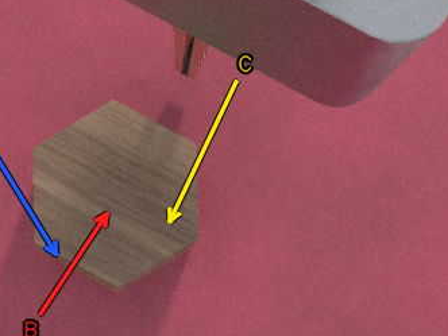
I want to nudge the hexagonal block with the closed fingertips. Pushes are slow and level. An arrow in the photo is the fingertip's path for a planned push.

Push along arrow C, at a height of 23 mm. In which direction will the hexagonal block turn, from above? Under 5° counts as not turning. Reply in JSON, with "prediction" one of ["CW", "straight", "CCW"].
{"prediction": "CW"}
